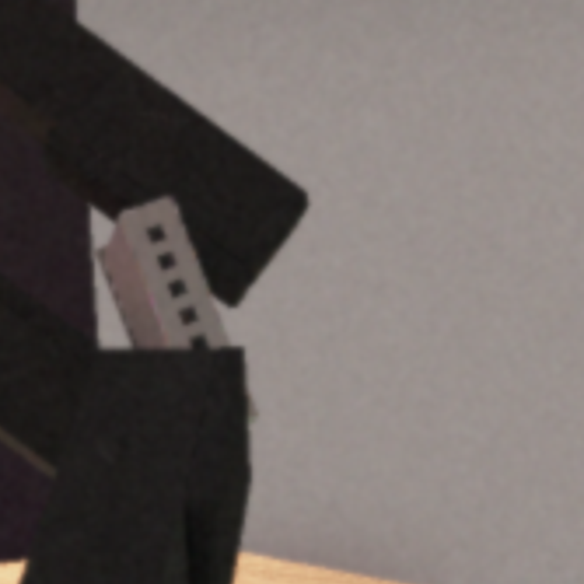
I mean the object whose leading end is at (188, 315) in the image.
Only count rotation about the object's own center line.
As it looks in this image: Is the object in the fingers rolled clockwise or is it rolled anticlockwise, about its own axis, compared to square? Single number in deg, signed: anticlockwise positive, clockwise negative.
-32.0
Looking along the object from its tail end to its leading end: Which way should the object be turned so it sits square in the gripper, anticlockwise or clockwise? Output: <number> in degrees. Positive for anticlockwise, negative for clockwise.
-32.0
